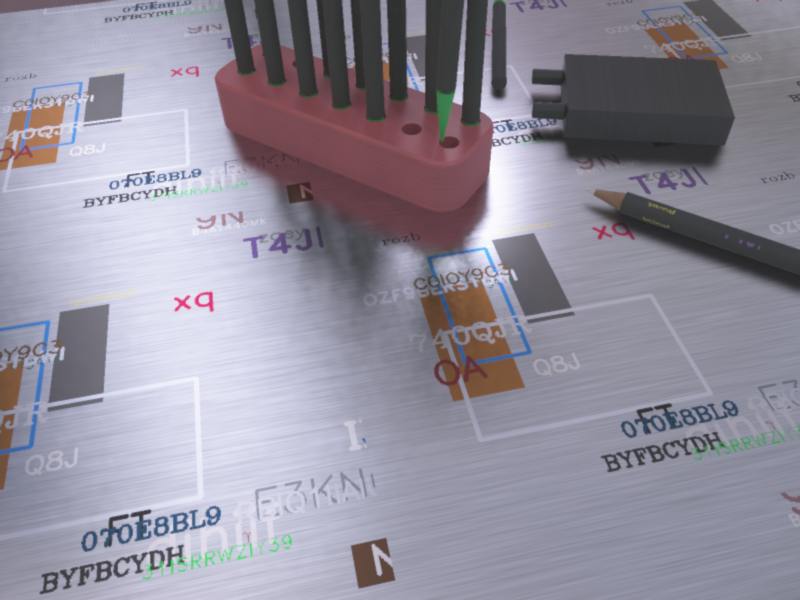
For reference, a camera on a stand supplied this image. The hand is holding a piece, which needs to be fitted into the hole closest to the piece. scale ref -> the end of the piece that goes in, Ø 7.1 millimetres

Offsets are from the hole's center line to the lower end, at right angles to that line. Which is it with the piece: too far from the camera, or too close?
Too far from the camera, 1.0 mm.
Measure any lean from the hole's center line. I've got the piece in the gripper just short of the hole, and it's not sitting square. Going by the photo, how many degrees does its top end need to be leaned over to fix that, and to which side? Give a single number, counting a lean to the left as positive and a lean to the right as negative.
3°
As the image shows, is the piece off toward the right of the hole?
No
